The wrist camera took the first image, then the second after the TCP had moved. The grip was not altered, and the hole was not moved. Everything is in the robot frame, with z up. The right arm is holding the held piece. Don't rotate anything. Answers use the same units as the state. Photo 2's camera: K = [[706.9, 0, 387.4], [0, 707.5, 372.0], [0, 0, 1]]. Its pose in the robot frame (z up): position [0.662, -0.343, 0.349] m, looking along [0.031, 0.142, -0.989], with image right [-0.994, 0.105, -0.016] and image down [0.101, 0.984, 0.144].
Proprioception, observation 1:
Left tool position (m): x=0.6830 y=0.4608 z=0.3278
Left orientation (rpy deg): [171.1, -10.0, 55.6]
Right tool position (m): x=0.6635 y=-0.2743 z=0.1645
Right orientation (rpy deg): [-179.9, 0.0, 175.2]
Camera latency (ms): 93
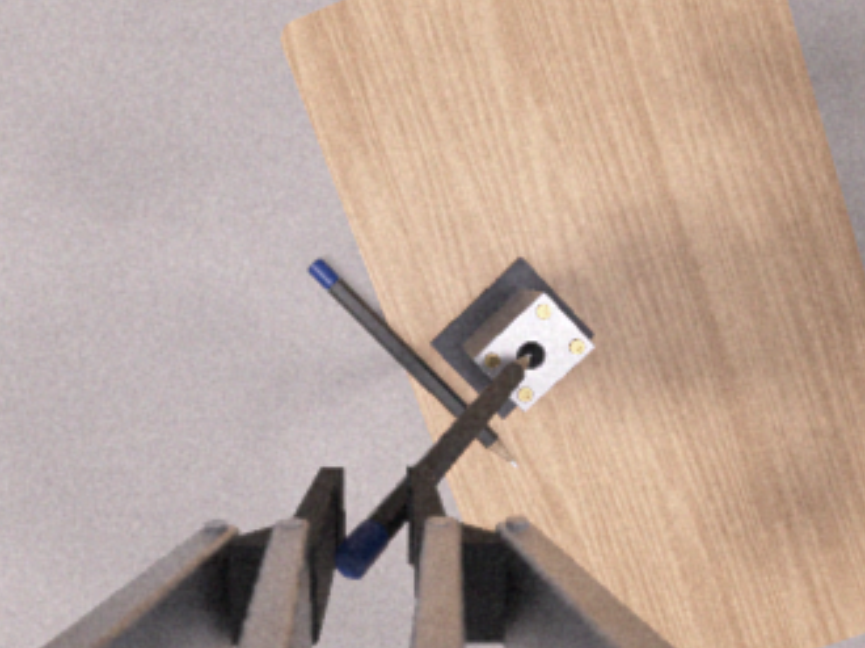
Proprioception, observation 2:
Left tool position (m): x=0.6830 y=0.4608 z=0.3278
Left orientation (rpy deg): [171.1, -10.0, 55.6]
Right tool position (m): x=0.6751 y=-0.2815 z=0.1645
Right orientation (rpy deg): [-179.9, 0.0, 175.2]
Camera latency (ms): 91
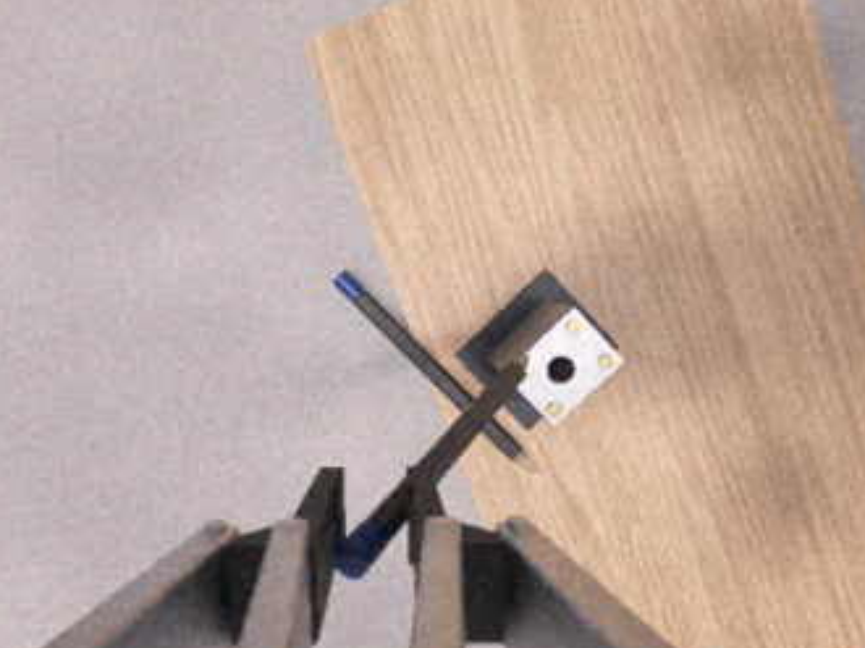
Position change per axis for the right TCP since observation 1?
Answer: x=0.0116 y=-0.0072 z=0.0000
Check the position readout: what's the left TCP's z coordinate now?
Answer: 0.3278
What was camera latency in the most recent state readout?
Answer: 91 ms
